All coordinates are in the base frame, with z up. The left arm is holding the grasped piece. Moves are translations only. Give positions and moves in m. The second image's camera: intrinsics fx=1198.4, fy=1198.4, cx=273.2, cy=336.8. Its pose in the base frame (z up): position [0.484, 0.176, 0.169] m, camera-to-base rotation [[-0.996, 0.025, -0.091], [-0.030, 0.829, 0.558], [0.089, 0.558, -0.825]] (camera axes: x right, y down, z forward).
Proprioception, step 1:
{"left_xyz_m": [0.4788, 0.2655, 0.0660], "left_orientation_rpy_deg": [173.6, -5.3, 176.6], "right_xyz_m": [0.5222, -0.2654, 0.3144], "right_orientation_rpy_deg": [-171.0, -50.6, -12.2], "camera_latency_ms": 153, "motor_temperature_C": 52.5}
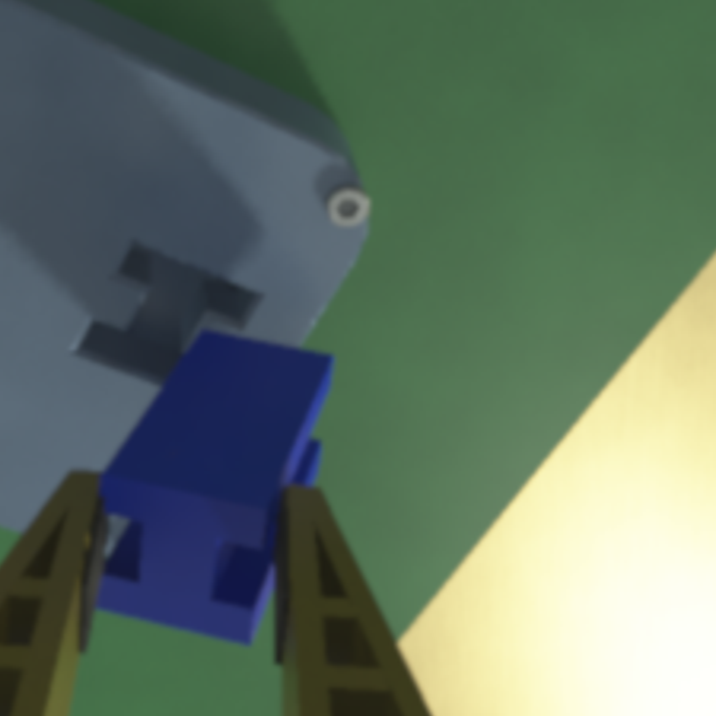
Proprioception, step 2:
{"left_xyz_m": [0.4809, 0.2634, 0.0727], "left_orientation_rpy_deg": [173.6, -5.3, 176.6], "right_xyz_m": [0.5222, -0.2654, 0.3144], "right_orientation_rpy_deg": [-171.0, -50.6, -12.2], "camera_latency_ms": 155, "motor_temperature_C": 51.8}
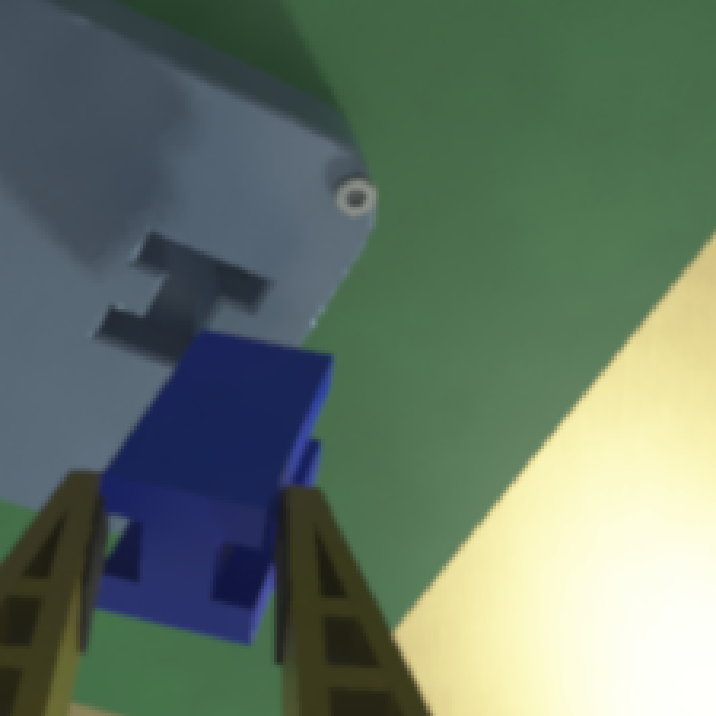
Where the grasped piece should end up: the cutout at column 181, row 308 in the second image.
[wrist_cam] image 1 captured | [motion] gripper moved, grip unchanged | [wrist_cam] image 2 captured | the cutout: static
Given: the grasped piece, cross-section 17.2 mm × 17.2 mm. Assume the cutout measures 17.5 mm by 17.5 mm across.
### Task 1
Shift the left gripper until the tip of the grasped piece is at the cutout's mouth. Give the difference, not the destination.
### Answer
[0.0098, -0.0061, -0.0129]
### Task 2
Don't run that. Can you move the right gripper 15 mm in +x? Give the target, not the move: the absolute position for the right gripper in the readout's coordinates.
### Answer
[0.5372, -0.2654, 0.3144]
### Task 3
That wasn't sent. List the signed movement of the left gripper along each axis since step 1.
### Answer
[0.0021, -0.0021, 0.0067]
